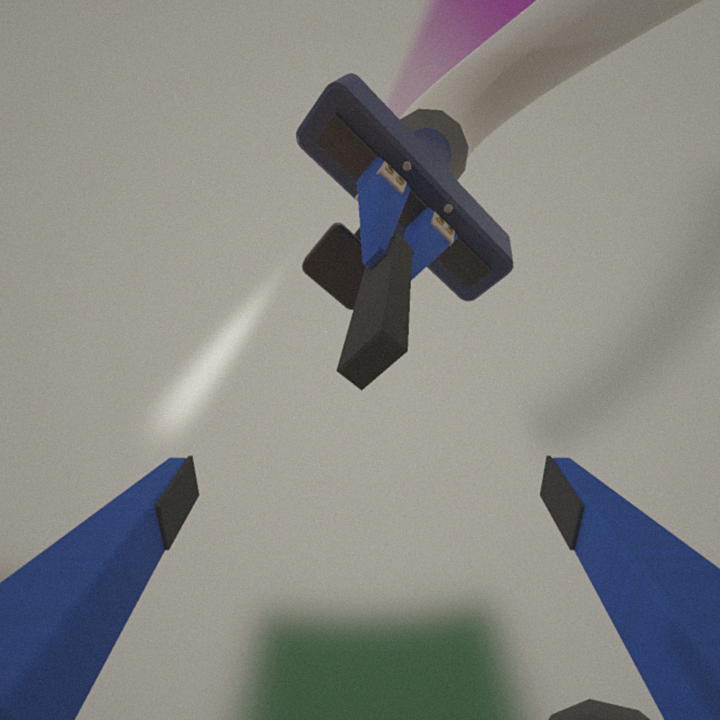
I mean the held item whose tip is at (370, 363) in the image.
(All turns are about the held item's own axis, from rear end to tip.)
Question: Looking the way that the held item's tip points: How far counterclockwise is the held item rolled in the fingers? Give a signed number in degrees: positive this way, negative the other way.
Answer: 0
